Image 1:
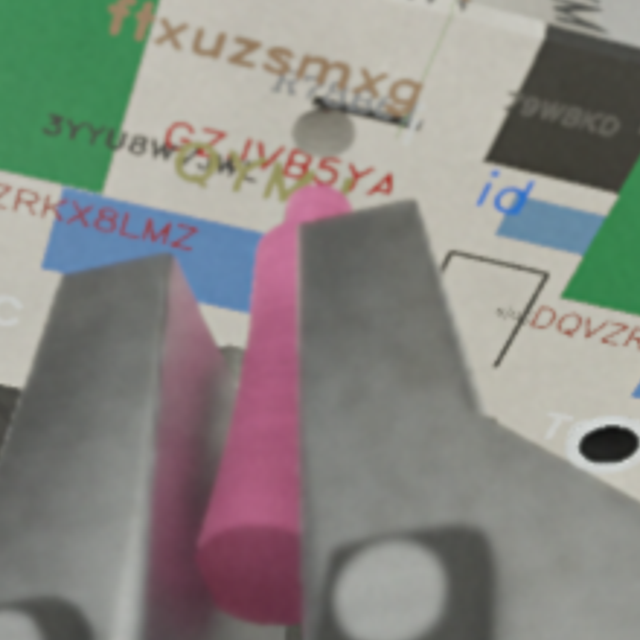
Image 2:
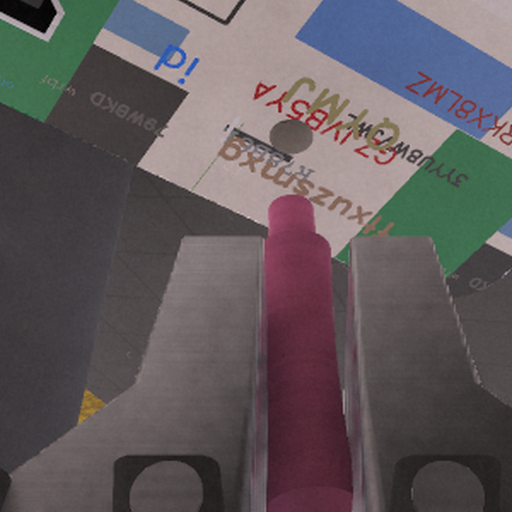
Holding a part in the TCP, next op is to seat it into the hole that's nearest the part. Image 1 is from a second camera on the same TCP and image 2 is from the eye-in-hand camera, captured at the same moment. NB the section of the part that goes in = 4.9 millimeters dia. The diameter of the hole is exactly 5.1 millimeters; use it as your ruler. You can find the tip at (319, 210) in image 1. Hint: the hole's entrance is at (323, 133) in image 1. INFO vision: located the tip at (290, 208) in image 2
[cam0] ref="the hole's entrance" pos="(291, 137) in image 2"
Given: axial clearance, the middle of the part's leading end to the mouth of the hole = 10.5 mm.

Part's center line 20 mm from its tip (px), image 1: (290, 410)
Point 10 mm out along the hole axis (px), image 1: (325, 220)
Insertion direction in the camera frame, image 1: [0.01, -0.57, 0.82]
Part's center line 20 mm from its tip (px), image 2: (303, 376)
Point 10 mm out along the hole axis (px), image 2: (290, 194)
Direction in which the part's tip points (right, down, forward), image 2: [-0.07, -0.69, 0.72]
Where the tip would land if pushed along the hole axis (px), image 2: (291, 147)
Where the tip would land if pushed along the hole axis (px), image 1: (318, 119)

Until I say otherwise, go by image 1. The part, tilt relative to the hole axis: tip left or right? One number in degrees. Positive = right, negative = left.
+5.5

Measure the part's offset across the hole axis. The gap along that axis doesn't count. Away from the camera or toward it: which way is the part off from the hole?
toward

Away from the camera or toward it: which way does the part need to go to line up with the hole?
away

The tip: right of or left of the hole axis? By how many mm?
0.4 mm left

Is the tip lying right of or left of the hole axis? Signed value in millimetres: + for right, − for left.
-0.4

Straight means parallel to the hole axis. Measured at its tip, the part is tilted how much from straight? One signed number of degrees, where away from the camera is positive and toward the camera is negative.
+6.0°

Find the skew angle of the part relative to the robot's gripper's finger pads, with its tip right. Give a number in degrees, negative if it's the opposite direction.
+4.0
